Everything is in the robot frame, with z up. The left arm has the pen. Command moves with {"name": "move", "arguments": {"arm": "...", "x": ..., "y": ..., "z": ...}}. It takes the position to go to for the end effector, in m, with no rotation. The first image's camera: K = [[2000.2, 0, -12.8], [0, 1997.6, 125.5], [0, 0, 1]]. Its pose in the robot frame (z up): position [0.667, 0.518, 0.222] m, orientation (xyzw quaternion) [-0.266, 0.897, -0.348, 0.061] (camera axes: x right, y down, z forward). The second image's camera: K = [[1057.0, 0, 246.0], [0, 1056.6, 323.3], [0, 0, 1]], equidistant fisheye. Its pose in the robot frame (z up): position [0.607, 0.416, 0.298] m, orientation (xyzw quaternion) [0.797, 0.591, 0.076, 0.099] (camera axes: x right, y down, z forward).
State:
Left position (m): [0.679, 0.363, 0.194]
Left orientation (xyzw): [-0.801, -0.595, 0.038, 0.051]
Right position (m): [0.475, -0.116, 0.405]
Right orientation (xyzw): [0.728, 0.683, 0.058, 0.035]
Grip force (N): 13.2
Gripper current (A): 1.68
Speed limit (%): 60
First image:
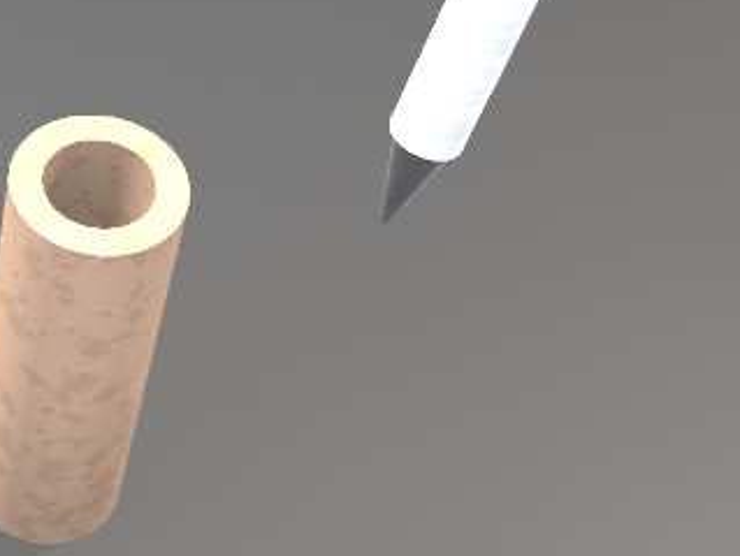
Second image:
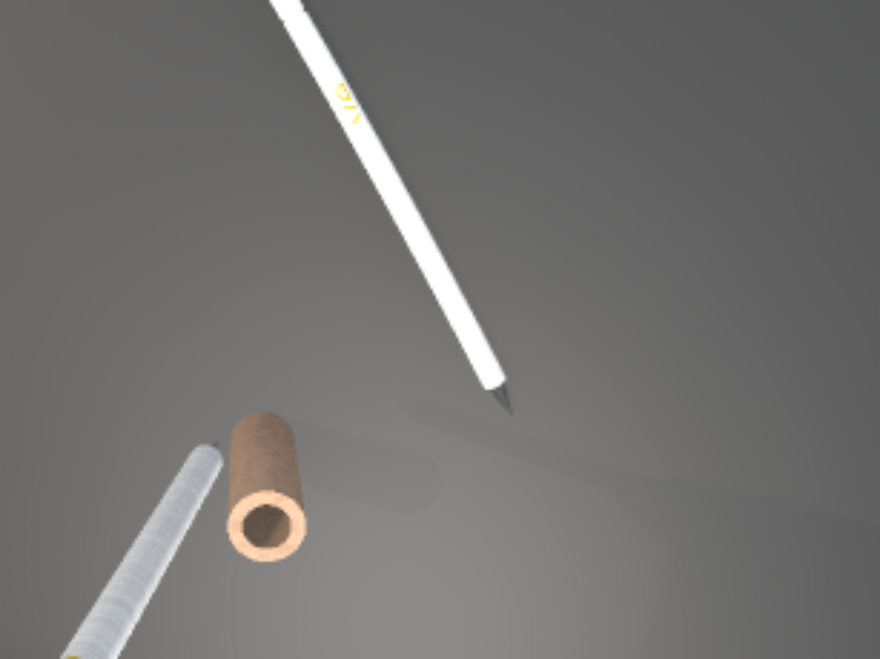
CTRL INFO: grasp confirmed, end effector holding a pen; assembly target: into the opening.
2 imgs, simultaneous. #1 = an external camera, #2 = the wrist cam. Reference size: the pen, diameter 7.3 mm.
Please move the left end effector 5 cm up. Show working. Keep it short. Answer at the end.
Now at [0.679, 0.363, 0.194]
Move by [0.000, 0.000, 0.050]
x: 0.679 + 0.000 = 0.679
y: 0.363 + 0.000 = 0.363
z: 0.194 + 0.050 = 0.244
Final answer: {"name": "move", "arguments": {"arm": "left", "x": 0.679, "y": 0.363, "z": 0.244}}
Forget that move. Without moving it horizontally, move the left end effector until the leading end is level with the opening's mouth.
{"name": "move", "arguments": {"arm": "left", "x": 0.679, "y": 0.363, "z": 0.183}}
